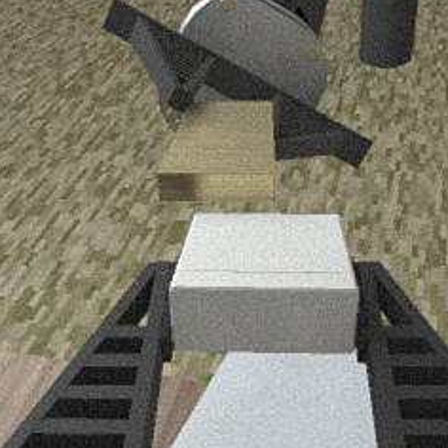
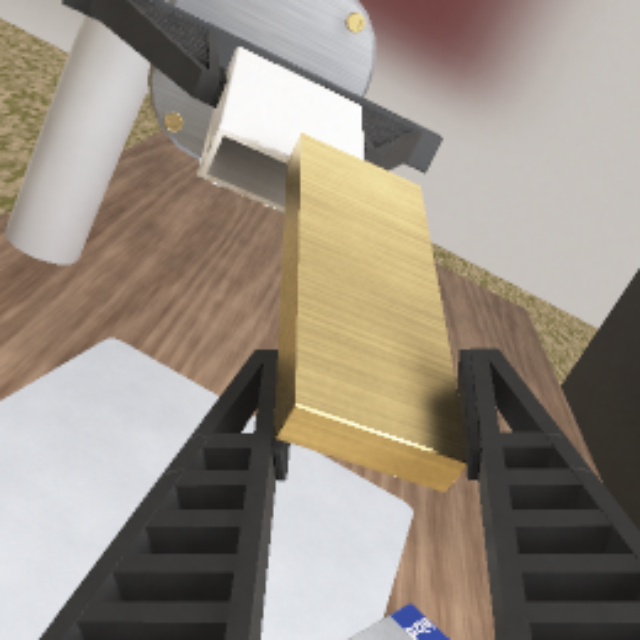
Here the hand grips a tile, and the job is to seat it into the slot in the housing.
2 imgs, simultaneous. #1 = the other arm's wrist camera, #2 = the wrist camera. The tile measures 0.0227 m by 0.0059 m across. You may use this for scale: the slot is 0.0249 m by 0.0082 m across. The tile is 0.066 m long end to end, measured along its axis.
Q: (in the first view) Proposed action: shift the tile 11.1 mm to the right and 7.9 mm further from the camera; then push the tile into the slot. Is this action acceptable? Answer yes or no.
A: Yes. It's already straight, so go ahead.
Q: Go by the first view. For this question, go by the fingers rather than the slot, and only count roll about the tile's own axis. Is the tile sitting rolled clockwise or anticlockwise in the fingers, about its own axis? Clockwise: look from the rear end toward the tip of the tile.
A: Clockwise
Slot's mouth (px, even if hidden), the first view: (266, 240)
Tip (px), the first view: (216, 187)
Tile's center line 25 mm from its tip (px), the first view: (223, 152)
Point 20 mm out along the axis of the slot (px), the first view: (268, 207)
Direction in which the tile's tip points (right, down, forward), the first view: [-0.01, 0.45, -0.89]
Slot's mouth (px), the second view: (281, 183)
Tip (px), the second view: (354, 173)
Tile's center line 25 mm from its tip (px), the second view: (360, 254)
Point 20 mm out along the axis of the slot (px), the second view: (273, 247)
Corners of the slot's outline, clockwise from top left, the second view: (223, 135), (354, 193), (333, 228), (206, 173)
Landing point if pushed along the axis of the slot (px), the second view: (354, 163)
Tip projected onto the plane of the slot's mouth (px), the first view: (215, 193)
